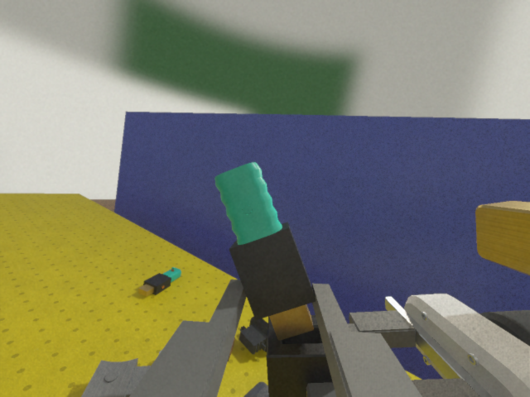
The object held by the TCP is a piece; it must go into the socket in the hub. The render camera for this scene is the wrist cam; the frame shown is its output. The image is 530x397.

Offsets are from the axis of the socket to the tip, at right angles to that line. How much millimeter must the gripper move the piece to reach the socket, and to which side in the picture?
3 mm to the right
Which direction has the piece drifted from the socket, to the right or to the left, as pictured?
It has drifted to the left.
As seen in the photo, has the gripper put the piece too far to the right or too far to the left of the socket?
It has put it too far to the left.
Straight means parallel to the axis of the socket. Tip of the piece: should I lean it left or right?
Left.
